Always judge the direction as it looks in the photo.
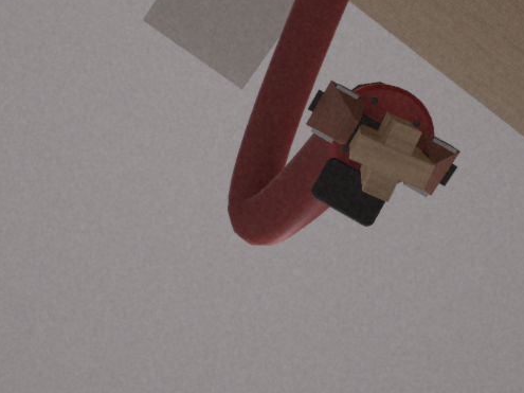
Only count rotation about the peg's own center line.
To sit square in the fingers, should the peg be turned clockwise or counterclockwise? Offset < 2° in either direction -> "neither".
Clockwise
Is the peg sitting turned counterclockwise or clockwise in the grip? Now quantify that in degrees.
Counterclockwise, 6°
